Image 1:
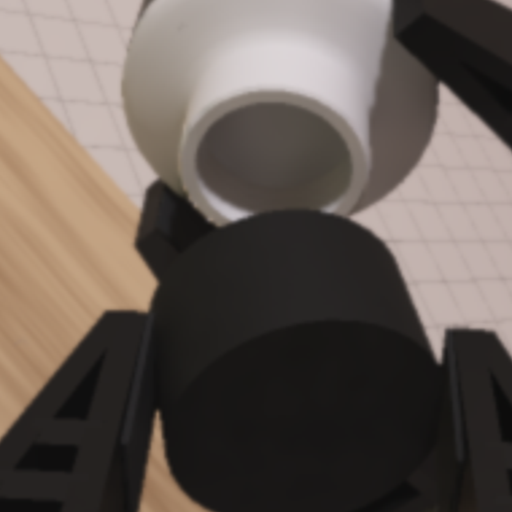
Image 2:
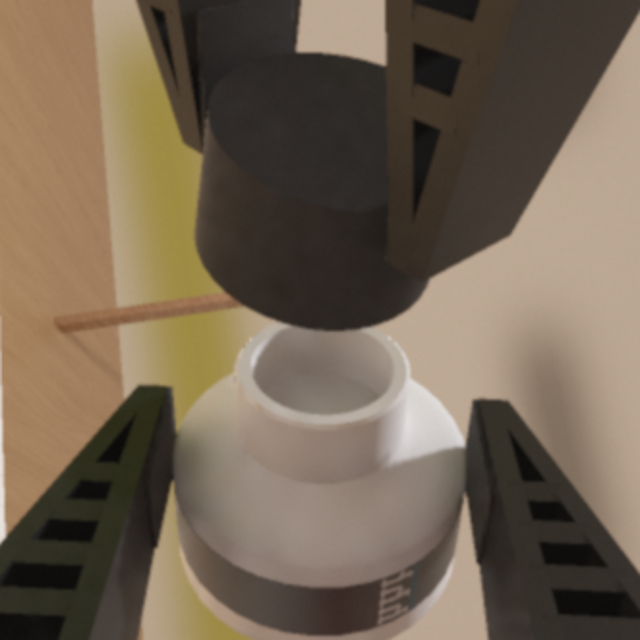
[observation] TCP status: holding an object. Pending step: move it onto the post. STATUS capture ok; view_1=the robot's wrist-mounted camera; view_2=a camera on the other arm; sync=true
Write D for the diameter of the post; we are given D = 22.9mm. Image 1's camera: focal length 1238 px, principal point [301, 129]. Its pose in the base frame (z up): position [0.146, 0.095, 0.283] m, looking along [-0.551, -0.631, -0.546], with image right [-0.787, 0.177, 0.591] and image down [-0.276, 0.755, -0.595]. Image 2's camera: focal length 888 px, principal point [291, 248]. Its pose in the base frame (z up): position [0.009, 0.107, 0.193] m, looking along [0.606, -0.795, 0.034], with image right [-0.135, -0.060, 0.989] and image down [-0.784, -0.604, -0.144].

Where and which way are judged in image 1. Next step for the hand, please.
Swing the object's tail end 13.4° to the left, pivoting on its leading end. Shift the object 1.7 mm to the left and 3.4 mm toward the viewer. Then slide it straight on.
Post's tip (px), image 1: [273, 169]
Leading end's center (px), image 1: [277, 311]
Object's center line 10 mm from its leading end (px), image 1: [295, 378]
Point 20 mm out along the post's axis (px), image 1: [263, 278]
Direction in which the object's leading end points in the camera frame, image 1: [-0.20, -0.55, 0.81]
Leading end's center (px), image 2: [314, 242]
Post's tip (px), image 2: [322, 365]
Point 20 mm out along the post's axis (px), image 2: [327, 235]
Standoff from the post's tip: 21.1 mm
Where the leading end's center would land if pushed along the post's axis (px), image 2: [310, 383]
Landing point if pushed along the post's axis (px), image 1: [285, 193]
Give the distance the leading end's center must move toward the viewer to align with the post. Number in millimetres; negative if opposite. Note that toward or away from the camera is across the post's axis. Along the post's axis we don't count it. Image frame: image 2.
-3.6
